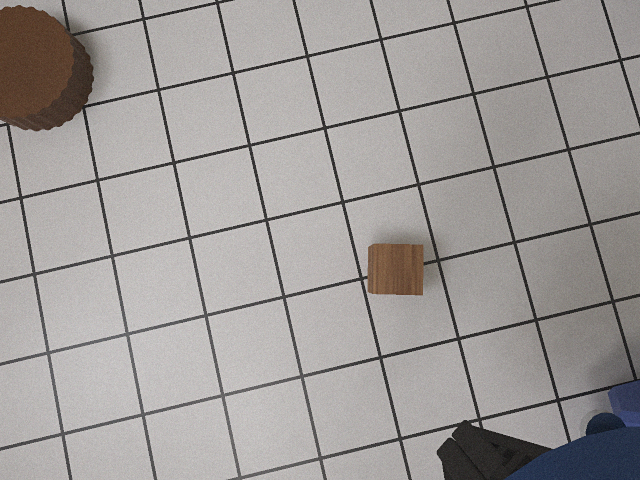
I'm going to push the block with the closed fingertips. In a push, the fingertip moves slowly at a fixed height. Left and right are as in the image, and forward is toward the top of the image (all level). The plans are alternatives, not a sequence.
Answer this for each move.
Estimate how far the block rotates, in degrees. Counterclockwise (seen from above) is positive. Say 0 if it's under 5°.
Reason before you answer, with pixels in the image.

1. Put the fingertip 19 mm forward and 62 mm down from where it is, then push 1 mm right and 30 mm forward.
Center of mass: (393, 269)
Path: (410, 341) to (410, 269)
Looking along the push, its line passes 7 mm right of the center of mass.
Pushing on the right turns it counterclockwise.
Answer: 53

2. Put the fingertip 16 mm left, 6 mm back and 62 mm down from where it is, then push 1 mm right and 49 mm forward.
Center of mass: (393, 269)
Path: (373, 401) to (375, 282)
Looking along the push, its line passes 8 mm left of the center of mass.
Pushing on the left turns it clockwise.
Answer: -31

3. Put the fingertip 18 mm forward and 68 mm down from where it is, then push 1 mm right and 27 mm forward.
Center of mass: (393, 269)
Path: (408, 339) to (408, 276)
Looking along the push, its line passes 8 mm right of the center of mass.
Pushing on the right turns it counterclockwise.
Answer: 43

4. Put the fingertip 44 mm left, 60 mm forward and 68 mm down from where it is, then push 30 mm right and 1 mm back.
Center of mass: (393, 269)
Path: (308, 245) to (375, 247)
Looking along the push, its line passes 10 mm left of the center of mass.
Pushing on the left turns it clockwise.
Answer: -23

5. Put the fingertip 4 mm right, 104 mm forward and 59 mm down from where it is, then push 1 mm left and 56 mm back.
Center of mass: (393, 269)
Path: (417, 143) to (416, 271)
Looking along the push, its line passes 9 mm left of the center of mass.
Pushing on the left turns it clockwise.
Answer: -54

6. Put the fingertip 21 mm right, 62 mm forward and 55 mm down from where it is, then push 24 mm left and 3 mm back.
Center of mass: (393, 269)
Path: (460, 238) to (404, 245)
Looking along the push, its line passes 9 mm right of the center of mass.
Pushing on the right turns it counterclockwise.
Answer: 39
